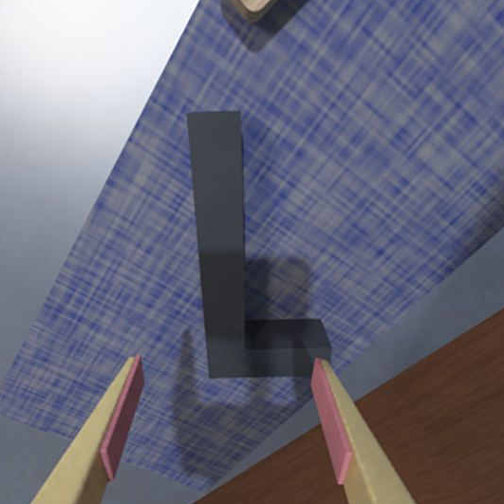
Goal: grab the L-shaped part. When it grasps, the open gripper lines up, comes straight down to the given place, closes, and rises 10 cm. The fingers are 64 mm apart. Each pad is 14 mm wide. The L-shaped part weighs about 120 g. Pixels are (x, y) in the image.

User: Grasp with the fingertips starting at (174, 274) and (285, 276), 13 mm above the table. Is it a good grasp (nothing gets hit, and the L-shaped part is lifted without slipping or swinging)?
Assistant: Yes
